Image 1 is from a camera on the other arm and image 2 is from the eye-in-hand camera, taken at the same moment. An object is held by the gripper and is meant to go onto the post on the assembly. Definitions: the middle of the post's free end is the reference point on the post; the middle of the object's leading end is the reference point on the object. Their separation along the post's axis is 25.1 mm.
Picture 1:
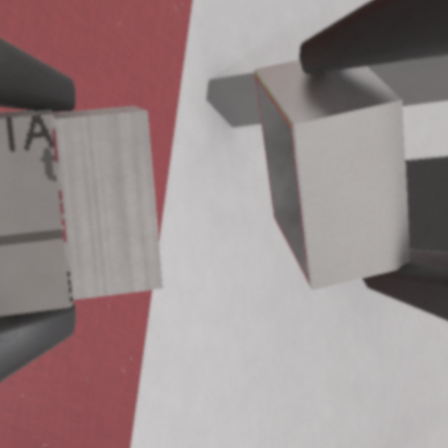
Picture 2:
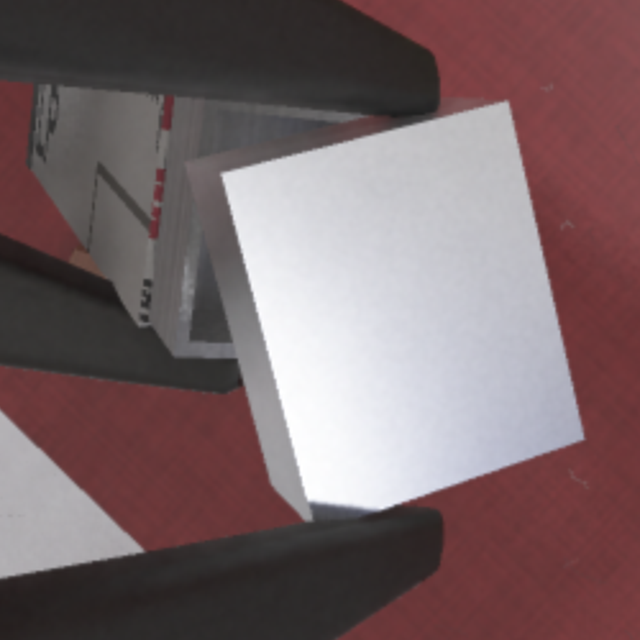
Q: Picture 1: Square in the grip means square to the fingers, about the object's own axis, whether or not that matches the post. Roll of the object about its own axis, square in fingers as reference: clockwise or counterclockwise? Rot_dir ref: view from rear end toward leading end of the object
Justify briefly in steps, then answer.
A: Across its leading end, its midline runs from (271, 95) to (291, 251)
Square in the fingers, that would run from (265, 89) to (297, 261)
So it's rolled about 15° counterclockwise
=> Counterclockwise
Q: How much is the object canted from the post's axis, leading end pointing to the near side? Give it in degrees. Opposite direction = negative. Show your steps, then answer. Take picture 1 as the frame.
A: Leading end at (281, 177)
10 mm back along its center line: (333, 165)
If it were straight, that would be at (333, 171)
The difference has a component of 1.1 px to the near side
At about 1.65 px/mm, that's 1.1 / 1.65 = 0.7 mm
Its rear end leans asin(0.7 / 10) = 4° that way, so its leading end points to the far side
=> -4
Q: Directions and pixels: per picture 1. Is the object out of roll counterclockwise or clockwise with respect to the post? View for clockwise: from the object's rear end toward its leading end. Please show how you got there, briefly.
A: Across its leading end, its midline runs from (271, 95) to (291, 251)
Matched to the post, that would run from (264, 88) to (298, 263)
So it's rolled about 20° counterclockwise
=> Counterclockwise
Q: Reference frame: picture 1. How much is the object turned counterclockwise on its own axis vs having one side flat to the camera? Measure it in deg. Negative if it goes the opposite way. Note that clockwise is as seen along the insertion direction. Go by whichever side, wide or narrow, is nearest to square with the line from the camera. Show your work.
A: Across its leading end, its midline runs from (271, 95) to (291, 251)
Square to the camera, that would run from (261, 89) to (302, 265)
So it's rolled about 30° counterclockwise
=> 30
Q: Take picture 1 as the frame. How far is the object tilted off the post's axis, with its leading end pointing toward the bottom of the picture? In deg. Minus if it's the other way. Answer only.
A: 7
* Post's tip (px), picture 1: (147, 191)
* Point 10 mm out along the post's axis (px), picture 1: (201, 185)
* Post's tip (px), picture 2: (294, 233)
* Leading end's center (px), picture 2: (358, 288)
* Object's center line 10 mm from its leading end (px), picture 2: (386, 301)
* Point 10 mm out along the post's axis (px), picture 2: (318, 254)
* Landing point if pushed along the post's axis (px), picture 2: (293, 233)
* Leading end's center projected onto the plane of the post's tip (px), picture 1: (147, 191)
